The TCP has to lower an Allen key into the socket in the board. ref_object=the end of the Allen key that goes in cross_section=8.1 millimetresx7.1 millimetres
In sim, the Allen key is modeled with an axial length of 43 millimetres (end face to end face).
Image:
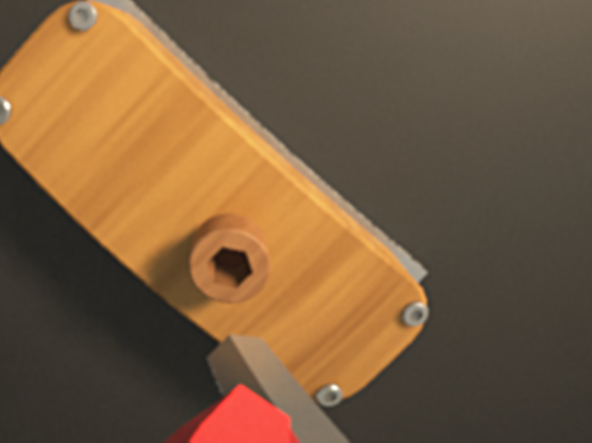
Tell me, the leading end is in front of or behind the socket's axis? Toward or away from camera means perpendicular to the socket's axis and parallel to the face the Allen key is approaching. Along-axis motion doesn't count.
in front

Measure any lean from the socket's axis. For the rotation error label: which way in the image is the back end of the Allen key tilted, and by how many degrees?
Right, 11.1°

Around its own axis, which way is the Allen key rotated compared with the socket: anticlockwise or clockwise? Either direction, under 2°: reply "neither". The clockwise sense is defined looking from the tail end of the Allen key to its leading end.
neither

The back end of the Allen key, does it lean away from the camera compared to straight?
No

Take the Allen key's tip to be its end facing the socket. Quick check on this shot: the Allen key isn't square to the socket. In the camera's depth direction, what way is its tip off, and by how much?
Away from the camera, 8.5°
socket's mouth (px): (229, 267)
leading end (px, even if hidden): (239, 360)
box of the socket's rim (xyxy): [206, 247, 252, 287]
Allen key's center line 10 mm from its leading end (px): (259, 393)
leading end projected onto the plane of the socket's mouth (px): (236, 261)
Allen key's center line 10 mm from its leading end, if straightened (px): (241, 406)
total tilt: 13.9°
